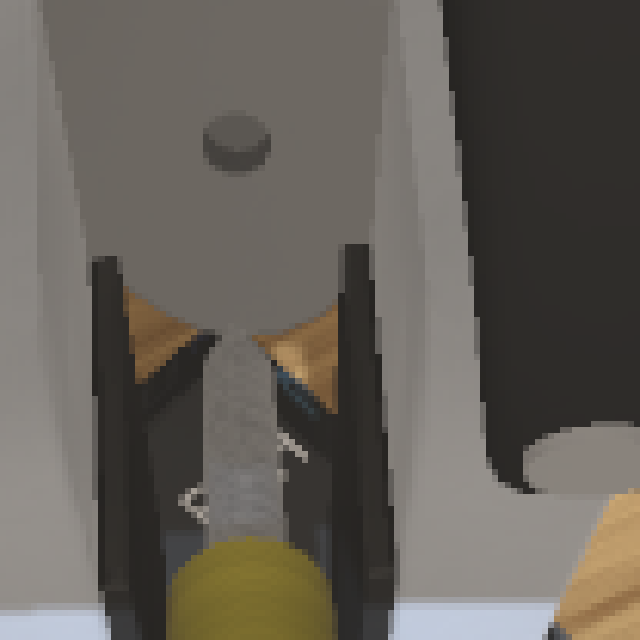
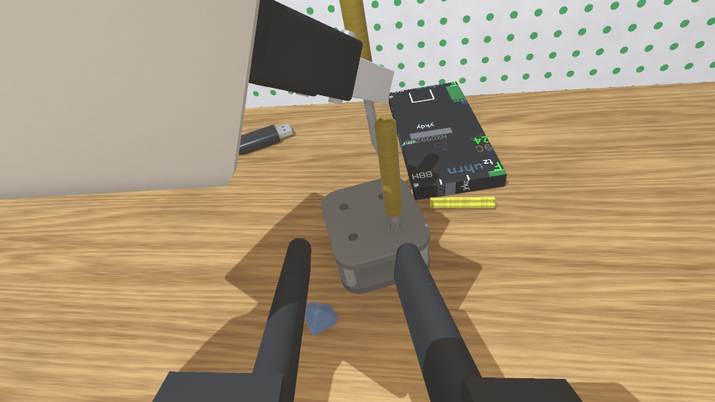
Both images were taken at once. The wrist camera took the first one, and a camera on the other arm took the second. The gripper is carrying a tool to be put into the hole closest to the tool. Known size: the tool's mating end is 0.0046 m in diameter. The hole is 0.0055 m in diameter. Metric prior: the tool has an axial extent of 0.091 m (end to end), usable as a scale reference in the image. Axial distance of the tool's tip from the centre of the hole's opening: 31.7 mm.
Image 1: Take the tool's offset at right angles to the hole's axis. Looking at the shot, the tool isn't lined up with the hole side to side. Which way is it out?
Right

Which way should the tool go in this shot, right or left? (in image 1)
It should go left.

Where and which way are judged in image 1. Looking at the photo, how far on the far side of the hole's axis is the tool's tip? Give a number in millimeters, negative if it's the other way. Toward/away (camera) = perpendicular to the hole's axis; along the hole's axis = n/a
1.1

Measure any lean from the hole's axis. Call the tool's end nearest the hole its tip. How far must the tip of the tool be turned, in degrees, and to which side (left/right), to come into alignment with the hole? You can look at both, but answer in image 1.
3 degrees, right

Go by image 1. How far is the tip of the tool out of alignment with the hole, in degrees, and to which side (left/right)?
3 degrees, left

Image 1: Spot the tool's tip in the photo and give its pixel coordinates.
(234, 326)

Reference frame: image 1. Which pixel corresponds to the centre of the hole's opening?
(236, 143)

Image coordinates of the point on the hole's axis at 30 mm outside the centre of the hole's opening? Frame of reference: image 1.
(221, 300)

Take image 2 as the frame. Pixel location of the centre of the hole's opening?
(382, 196)

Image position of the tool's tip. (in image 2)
(377, 152)

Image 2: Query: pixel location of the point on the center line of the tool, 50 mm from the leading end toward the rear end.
(361, 60)

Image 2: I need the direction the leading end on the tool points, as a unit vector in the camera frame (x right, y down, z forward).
[0.17, 0.71, 0.68]

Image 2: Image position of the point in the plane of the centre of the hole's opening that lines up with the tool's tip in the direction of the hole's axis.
(382, 194)

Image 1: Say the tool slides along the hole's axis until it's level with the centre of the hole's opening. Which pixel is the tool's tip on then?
(248, 157)

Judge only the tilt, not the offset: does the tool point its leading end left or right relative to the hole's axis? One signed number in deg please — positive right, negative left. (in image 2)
2
